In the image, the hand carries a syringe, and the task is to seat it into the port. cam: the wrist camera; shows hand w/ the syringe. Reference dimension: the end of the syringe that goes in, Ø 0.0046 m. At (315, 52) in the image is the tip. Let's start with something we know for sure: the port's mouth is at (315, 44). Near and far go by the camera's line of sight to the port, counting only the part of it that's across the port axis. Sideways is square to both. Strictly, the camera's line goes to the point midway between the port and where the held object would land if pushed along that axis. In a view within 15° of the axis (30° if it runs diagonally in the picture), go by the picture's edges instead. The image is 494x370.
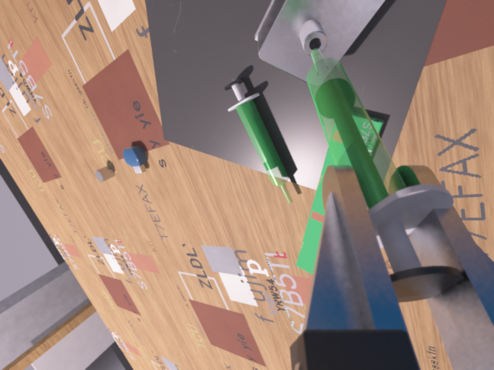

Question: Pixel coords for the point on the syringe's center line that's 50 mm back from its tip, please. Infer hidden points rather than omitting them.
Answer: (344, 122)
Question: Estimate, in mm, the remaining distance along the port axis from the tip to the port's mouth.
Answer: 8.9 mm
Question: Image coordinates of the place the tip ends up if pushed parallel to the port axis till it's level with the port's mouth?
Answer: (311, 44)
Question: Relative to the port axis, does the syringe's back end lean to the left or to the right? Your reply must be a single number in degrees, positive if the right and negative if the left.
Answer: +1
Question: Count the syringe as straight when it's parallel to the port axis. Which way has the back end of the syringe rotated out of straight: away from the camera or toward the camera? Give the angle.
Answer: Away from the camera, 2°
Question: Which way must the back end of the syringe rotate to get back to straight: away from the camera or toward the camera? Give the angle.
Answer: Toward the camera, 2°
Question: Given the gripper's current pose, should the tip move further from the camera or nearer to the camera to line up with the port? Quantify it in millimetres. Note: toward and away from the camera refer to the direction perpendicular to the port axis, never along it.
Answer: further, 0.8 mm
